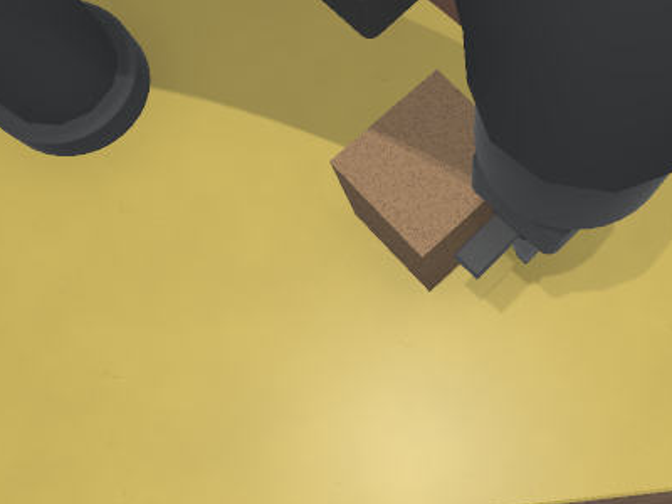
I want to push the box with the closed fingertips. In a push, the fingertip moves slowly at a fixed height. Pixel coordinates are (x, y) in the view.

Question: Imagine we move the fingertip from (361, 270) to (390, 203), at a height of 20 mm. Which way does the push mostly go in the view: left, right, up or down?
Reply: up

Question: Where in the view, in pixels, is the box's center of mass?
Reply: (433, 189)

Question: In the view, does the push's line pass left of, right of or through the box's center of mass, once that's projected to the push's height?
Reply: Left of it

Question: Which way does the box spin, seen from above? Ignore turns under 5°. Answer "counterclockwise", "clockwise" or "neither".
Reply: clockwise
